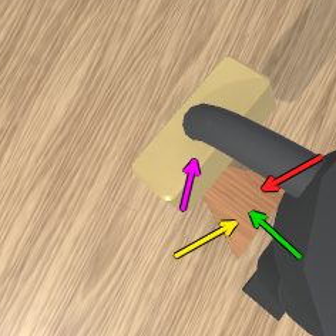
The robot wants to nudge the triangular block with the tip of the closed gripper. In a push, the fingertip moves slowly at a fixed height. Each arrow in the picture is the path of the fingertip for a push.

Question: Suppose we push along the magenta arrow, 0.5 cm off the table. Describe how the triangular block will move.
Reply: It slides, and turns clockwise by about 20° (seen from above).
